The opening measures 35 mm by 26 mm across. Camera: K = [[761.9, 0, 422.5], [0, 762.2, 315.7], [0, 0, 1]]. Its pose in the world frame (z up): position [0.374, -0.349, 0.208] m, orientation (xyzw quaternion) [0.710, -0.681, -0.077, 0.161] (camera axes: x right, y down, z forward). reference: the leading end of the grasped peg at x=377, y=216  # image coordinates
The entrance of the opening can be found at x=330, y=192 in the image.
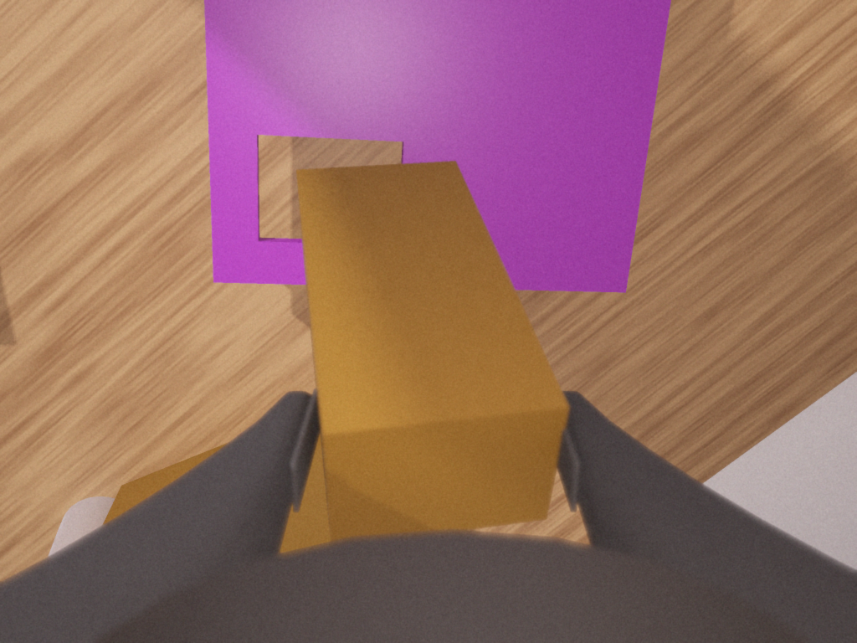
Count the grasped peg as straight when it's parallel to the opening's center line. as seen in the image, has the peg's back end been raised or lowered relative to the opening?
it's been lowered.
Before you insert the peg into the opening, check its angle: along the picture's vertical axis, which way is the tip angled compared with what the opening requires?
Up
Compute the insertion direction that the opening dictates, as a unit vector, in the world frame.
[0.00, 0.00, -1.00]
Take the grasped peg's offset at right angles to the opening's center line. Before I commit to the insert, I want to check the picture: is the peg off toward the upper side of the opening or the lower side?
It's off toward the lower side in the picture.
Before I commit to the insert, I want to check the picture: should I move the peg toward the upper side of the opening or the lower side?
Move it toward the upper side in the picture.
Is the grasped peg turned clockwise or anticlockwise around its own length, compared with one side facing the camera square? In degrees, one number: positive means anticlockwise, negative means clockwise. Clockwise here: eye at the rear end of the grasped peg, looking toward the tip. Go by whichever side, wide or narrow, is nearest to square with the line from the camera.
-11.8
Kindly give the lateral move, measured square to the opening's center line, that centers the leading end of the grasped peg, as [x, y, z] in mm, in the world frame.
[0.6, 10.5, 0.0]
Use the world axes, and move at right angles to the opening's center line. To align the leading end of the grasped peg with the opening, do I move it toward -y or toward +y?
+y
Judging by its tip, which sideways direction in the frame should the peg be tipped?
Right
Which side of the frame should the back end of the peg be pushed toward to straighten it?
Left
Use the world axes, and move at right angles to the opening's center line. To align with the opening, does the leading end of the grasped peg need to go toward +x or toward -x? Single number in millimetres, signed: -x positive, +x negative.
-0.6
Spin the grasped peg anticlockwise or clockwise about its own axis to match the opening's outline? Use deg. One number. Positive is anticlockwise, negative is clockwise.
-4.5
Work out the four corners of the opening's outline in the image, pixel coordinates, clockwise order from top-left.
x=256, y=134, x=403, y=141, x=398, y=245, x=258, y=241
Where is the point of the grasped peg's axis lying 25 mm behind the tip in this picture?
x=394, y=281
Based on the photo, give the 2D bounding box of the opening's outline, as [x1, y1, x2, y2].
[256, 134, 403, 245]
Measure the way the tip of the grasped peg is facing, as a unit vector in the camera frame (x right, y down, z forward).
[-0.17, -0.61, 0.77]
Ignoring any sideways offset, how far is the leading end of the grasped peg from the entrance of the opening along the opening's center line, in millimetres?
Can't tell exactly when looking along the axis: about 11 to 31 mm. A look from the side would settle it.
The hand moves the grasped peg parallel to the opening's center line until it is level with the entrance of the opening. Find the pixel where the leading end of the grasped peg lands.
x=372, y=196
